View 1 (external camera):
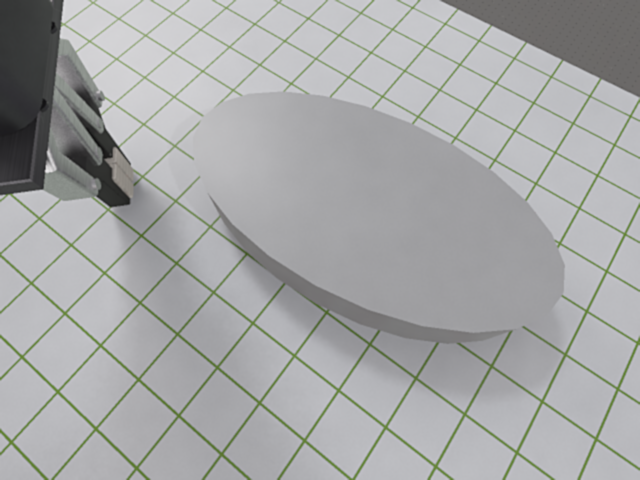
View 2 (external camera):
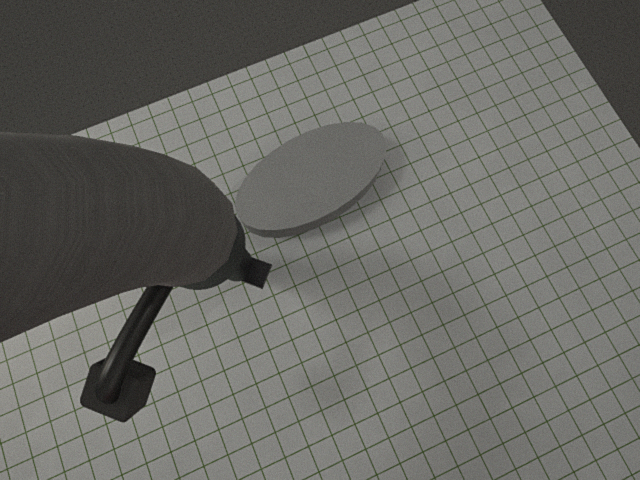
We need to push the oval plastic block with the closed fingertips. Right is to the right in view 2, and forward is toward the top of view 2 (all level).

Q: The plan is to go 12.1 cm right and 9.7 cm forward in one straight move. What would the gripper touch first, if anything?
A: The oval plastic block
